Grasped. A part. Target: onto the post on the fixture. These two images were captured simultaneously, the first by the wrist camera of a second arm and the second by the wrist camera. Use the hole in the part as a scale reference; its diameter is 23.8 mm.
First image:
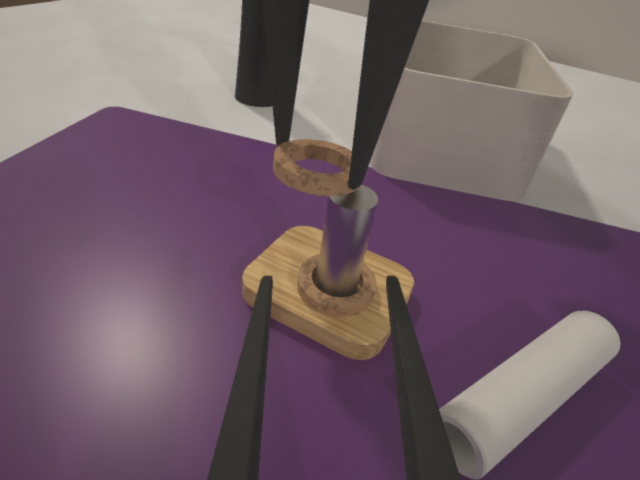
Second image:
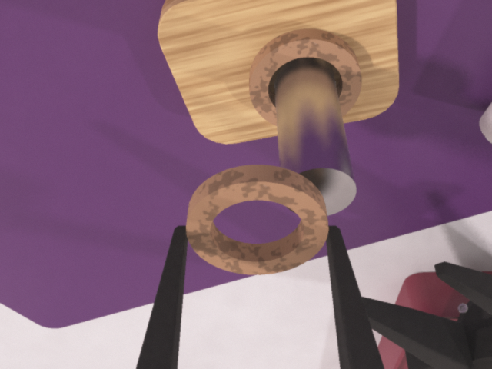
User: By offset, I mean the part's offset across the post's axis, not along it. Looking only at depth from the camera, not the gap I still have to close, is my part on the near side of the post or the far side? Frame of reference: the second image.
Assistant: It's on the far side.
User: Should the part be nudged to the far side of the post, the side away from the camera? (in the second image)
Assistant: No
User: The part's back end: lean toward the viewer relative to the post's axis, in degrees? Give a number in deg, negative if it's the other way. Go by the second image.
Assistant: +4
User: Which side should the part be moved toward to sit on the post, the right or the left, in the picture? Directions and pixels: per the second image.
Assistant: right
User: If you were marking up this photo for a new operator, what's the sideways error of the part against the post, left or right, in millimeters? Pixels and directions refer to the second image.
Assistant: Left, 16.4 mm
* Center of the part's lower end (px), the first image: [317, 172]
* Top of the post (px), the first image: [353, 195]
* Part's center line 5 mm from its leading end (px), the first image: [319, 161]
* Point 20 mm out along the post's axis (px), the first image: [362, 149]
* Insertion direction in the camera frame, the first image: [-0.11, 0.77, 0.62]
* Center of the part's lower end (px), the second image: [256, 214]
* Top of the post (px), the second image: [318, 193]
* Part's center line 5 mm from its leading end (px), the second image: [257, 229]
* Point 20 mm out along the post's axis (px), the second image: [326, 258]
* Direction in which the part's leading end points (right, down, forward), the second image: [0.00, -0.70, 0.72]
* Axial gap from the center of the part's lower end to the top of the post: 3.8 mm
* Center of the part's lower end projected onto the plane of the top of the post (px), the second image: [256, 203]
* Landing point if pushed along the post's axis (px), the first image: [316, 181]
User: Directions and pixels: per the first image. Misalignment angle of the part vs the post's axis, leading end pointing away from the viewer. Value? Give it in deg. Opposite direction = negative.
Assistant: -3
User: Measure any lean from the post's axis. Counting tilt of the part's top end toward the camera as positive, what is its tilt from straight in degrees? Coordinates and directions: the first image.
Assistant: -3°
